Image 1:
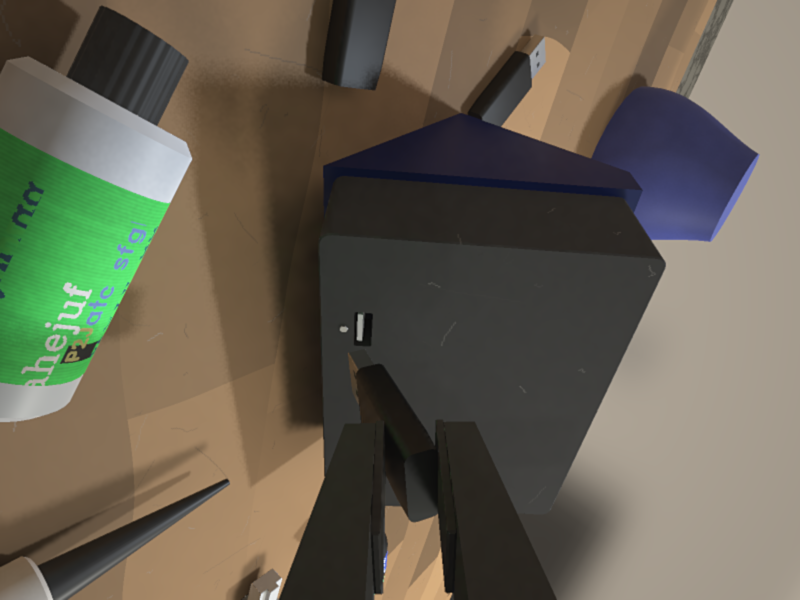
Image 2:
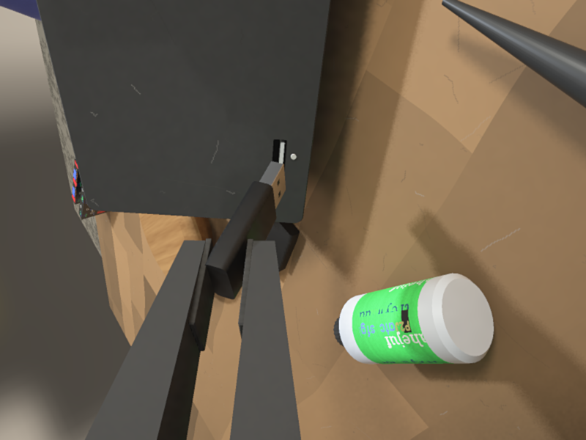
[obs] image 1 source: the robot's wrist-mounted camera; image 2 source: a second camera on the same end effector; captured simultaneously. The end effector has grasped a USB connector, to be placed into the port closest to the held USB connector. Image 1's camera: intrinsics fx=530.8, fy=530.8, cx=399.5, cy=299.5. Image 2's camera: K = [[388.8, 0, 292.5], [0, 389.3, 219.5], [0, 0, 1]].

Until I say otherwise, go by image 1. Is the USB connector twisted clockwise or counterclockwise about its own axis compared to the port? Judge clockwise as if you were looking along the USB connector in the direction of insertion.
counterclockwise
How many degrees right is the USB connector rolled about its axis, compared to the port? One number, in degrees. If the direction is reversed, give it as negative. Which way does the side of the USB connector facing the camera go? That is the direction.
-5
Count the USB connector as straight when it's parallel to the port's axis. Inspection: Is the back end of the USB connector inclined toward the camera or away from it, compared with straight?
The back end is inclined 19° toward the camera.
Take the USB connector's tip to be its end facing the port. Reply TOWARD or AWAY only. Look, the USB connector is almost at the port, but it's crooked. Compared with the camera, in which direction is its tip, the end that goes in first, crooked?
AWAY
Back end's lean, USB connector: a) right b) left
a
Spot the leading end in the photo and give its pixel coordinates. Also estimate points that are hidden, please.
[358, 370]
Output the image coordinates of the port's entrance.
[362, 329]
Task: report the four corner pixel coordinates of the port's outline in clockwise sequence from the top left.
[354, 311], [373, 313], [371, 346], [353, 345]
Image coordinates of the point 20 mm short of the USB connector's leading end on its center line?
[382, 414]
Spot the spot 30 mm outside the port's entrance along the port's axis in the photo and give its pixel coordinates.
[353, 416]
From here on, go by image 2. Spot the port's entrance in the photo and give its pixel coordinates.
[279, 155]
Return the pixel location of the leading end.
[278, 175]
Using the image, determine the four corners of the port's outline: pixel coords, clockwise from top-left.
[273, 139], [287, 140], [284, 171], [271, 170]
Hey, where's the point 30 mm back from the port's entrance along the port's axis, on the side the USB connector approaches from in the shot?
[278, 197]
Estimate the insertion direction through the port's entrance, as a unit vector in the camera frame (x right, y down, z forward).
[-0.02, -0.57, 0.82]
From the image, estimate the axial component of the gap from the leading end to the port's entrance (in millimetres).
16 mm
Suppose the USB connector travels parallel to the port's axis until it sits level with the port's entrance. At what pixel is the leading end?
[279, 155]
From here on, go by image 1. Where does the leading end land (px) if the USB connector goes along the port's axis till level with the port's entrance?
[362, 329]
